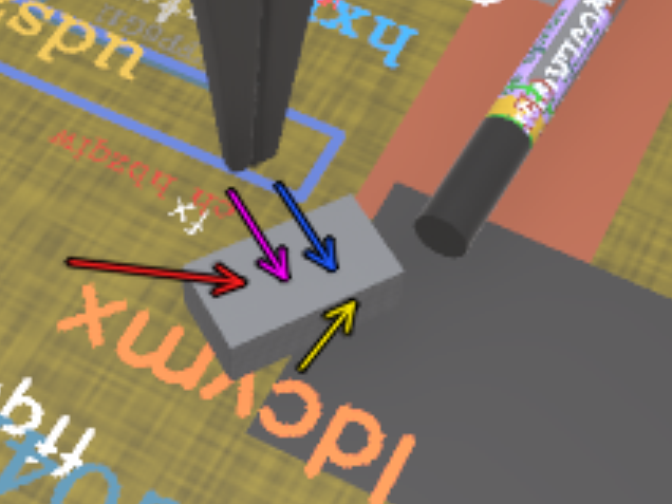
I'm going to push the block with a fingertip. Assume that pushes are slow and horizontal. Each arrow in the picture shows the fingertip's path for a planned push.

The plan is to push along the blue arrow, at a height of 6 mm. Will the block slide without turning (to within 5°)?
No.
